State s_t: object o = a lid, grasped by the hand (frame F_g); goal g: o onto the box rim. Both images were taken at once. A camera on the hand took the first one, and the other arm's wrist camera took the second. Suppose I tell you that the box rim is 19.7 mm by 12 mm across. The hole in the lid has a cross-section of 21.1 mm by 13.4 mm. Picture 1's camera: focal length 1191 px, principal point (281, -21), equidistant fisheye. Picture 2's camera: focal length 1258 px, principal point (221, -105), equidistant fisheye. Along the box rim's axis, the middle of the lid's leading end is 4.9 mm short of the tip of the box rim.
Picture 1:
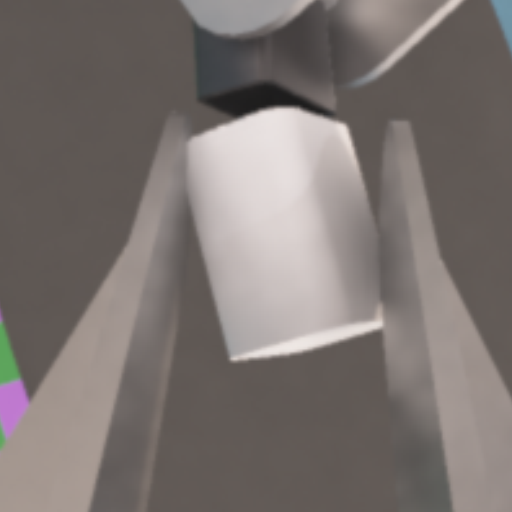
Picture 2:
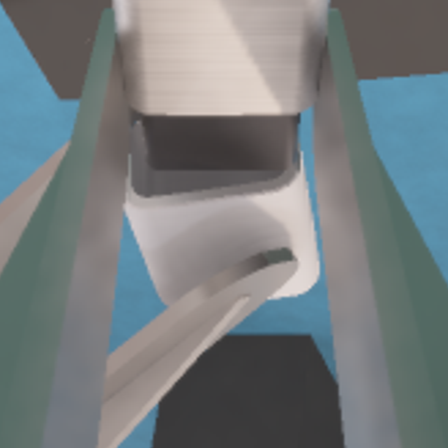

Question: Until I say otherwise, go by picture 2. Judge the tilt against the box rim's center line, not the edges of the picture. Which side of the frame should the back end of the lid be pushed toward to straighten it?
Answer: Left
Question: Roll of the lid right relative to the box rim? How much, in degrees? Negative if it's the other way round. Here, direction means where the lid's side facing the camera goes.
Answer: 4
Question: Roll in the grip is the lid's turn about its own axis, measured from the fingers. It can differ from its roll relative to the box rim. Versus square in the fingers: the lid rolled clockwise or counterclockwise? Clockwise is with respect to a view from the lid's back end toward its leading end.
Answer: counterclockwise
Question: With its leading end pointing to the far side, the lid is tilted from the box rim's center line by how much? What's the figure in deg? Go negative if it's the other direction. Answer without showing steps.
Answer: 7
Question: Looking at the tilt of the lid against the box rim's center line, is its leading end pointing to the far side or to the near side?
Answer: far side
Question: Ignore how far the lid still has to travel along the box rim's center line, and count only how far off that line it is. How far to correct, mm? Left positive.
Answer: -1.9 mm
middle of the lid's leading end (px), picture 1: (264, 137)
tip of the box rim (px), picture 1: (268, 107)
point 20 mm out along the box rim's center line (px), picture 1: (279, 248)
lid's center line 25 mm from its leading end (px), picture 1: (313, 315)
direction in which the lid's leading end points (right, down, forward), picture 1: [-0.26, -0.90, 0.36]
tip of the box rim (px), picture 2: (220, 130)
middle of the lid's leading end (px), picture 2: (206, 148)
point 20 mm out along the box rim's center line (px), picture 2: (220, 197)
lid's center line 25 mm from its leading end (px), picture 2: (232, 243)
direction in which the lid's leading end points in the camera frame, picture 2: [-0.15, -0.73, -0.67]
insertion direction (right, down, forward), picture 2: [0.00, -0.64, -0.77]
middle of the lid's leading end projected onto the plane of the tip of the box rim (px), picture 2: (206, 131)
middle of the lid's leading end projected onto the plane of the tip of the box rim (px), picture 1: (261, 103)
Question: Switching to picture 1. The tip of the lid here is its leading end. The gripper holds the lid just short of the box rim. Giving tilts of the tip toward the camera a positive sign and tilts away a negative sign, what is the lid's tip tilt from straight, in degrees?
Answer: +4°
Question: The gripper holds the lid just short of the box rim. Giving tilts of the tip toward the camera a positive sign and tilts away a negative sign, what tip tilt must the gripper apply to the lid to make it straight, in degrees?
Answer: -4°
